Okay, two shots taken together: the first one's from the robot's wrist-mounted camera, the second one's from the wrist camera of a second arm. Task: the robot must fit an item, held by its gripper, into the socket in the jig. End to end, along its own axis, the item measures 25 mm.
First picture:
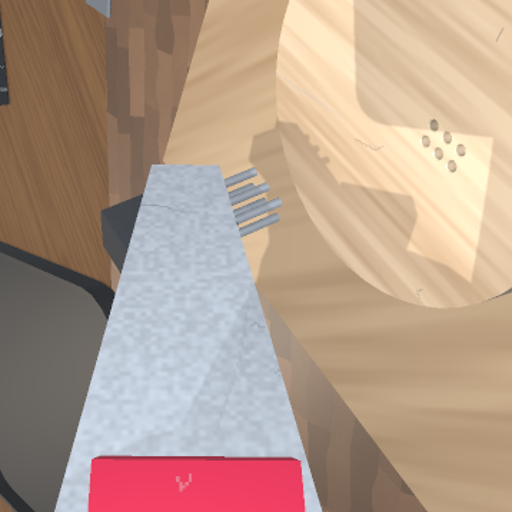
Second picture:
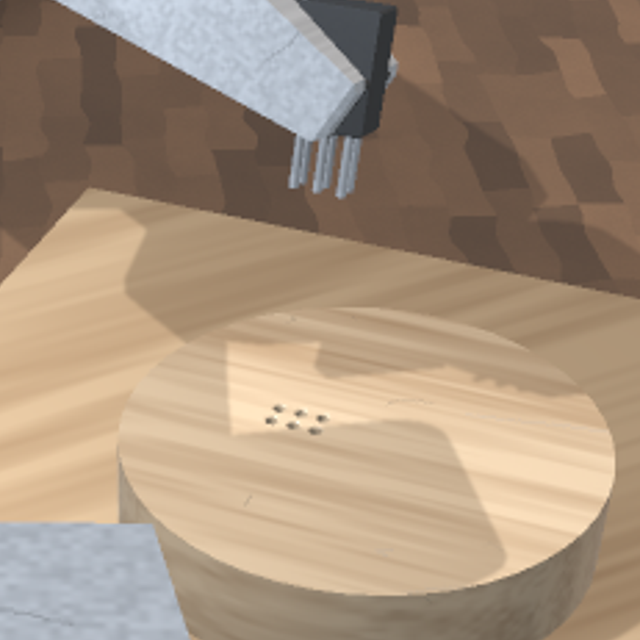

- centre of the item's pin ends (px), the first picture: [266, 194]
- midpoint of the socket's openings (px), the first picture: [442, 145]
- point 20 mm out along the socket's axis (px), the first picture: [355, 162]
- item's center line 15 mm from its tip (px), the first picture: [180, 229]
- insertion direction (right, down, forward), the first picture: [0.84, -0.16, 0.51]
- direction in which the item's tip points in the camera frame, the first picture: [0.87, -0.35, 0.33]
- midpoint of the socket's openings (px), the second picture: [297, 419]
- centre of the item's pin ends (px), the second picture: [321, 189]
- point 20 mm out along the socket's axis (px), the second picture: [305, 304]
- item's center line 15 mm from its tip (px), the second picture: [337, 80]
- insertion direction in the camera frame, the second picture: [0.02, 0.73, 0.68]
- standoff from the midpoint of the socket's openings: 36.8 mm
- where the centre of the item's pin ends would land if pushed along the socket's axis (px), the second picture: [305, 407]
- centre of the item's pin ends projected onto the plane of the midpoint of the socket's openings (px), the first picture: [433, 160]
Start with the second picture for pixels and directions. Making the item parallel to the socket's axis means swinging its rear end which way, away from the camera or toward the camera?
toward
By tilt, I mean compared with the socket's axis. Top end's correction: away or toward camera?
toward
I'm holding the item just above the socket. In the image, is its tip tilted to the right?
No
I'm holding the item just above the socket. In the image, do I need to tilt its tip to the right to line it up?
Yes
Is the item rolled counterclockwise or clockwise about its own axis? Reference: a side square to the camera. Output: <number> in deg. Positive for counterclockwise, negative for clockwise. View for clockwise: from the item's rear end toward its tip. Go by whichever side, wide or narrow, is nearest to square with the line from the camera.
-17
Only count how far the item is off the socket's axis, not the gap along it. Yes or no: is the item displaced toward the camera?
No
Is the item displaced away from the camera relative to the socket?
Yes
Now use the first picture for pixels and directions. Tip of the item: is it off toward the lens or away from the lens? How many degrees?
Toward the lens, 11°
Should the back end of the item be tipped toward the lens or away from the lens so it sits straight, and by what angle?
Toward the lens, 11°
